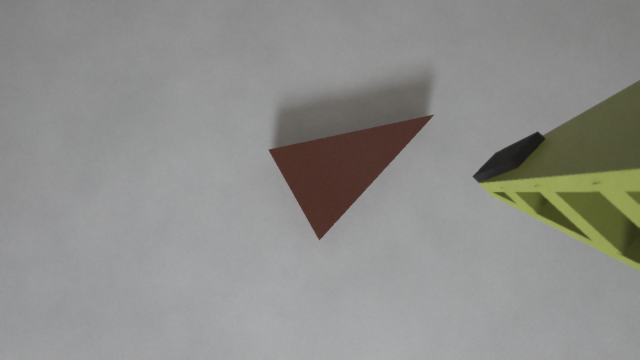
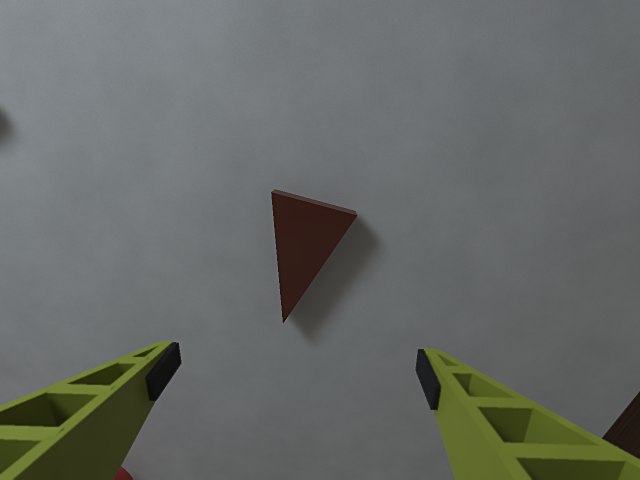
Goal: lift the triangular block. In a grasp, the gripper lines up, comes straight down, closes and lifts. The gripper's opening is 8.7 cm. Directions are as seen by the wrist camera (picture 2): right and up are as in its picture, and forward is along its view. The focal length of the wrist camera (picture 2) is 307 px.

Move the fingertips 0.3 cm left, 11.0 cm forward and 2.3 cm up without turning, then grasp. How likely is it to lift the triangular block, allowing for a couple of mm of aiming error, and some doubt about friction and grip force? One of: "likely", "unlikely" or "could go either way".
likely
